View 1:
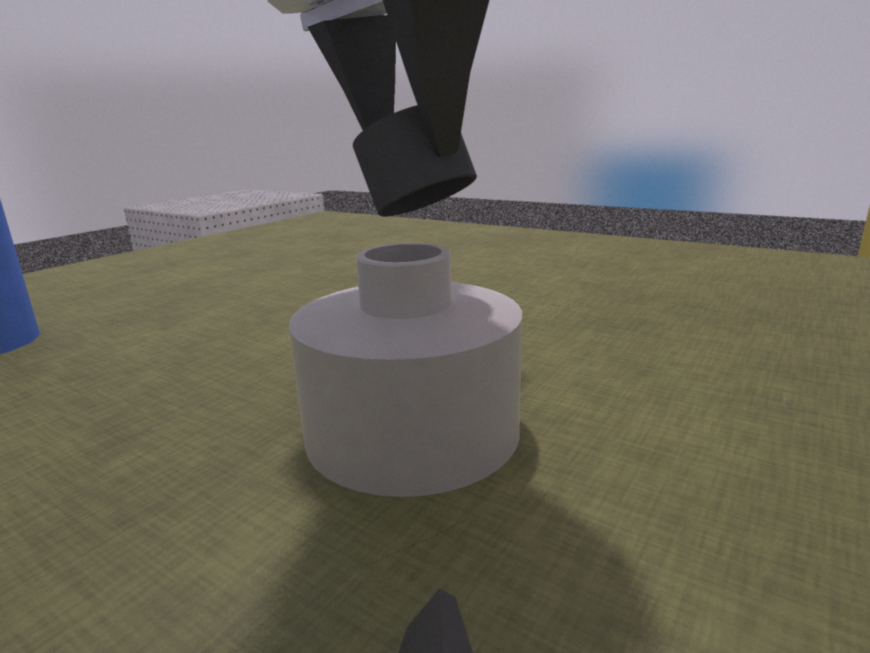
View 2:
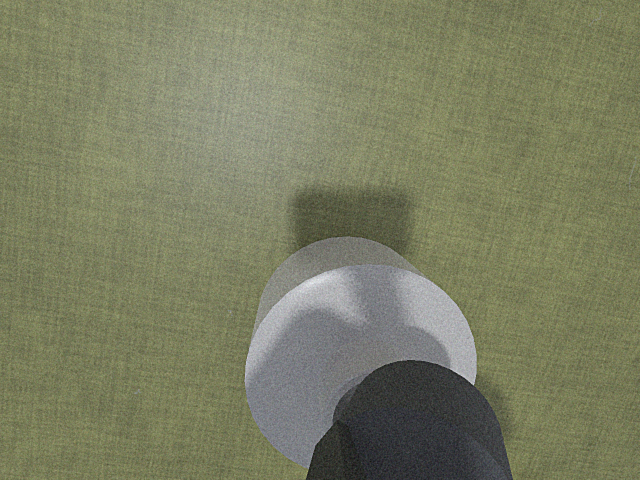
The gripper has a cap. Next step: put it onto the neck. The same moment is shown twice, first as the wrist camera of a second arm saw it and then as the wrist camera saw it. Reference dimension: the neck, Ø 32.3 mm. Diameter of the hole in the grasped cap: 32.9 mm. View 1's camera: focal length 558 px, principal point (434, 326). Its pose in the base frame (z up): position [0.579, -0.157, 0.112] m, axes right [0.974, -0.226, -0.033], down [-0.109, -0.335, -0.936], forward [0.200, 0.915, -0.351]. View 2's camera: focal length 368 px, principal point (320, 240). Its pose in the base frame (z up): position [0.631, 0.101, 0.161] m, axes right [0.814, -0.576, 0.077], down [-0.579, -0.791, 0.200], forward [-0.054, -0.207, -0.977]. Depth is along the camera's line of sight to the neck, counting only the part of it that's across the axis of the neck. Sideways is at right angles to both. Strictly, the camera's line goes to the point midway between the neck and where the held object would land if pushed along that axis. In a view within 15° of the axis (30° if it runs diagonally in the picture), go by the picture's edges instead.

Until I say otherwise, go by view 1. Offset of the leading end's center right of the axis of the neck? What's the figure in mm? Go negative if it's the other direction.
9.2

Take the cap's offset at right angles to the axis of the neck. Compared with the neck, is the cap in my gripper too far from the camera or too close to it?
It's too far from the camera.

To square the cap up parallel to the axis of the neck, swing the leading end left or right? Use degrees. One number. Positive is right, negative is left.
-18.0

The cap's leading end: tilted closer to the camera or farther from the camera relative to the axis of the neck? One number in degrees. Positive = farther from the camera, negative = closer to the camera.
-18.6

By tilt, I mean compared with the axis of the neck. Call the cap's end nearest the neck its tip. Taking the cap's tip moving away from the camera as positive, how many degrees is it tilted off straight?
-18.6°
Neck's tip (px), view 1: (403, 252)
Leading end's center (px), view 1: (427, 196)
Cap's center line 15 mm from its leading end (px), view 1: (412, 154)
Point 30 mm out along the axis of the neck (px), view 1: (398, 161)
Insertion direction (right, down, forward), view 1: [0.03, 0.94, 0.35]
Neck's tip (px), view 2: (377, 419)
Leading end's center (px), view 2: (420, 434)
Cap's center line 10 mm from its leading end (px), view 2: (416, 459)
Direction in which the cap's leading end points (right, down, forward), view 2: [0.34, -0.04, 0.94]
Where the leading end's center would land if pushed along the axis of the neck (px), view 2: (399, 390)
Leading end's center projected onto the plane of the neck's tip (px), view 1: (429, 247)
